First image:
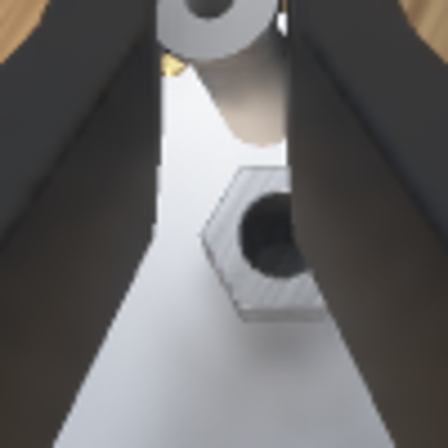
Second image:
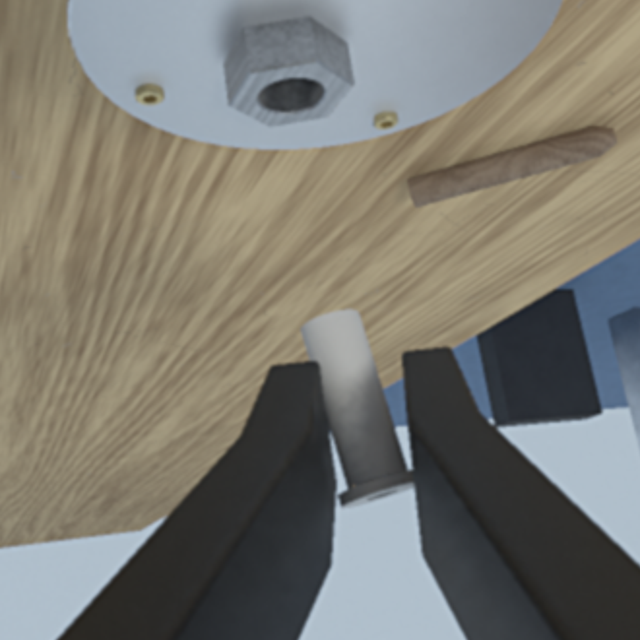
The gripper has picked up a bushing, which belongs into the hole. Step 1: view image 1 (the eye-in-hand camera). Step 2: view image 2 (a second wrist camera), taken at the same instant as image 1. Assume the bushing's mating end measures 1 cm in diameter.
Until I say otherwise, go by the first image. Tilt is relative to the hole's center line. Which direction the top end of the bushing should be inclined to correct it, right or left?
It should be inclined to the right.

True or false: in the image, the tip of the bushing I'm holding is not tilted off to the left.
True

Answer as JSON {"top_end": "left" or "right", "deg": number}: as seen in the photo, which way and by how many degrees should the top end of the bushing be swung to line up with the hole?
{"top_end": "right", "deg": 8}

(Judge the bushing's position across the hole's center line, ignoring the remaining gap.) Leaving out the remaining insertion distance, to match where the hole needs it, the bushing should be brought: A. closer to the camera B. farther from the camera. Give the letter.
A
